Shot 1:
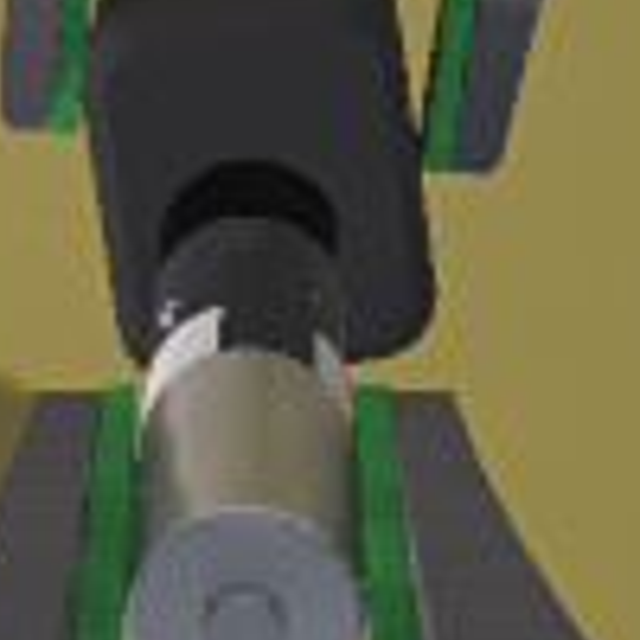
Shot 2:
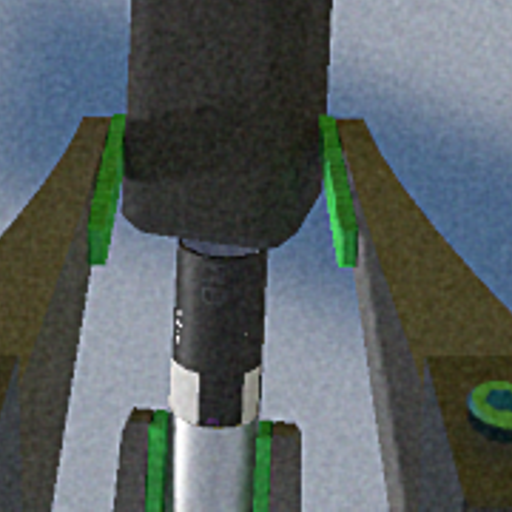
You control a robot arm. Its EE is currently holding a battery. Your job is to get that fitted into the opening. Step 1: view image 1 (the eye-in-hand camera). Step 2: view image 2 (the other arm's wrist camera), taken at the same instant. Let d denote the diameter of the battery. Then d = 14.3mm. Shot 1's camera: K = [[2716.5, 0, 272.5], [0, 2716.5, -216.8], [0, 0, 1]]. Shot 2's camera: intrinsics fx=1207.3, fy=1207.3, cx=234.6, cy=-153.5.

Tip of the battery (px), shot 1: [248, 302]
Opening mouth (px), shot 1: [250, 247]
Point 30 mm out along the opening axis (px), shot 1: [248, 403]
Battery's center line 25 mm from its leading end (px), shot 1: [246, 441]
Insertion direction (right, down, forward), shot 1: [0.00, -0.19, 0.98]
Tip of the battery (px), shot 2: [223, 240]
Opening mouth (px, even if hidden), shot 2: [224, 203]
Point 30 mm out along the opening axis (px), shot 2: [214, 395]
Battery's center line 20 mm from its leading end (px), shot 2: [216, 366]
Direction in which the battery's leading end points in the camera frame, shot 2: [0.05, -1.00, -0.03]
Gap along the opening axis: 6.5 mm
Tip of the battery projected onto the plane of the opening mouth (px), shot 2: [225, 199]
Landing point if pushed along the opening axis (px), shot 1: [249, 272]

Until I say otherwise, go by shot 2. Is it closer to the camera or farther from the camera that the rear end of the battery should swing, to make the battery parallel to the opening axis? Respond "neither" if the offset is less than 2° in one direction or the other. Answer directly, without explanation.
neither

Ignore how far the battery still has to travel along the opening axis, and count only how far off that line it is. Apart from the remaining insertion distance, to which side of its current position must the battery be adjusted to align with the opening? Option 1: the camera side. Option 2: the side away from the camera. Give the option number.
1

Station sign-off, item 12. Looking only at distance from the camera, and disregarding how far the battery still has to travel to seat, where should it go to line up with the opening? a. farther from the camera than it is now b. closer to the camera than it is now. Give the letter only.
b

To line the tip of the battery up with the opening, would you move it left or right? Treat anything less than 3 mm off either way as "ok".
ok
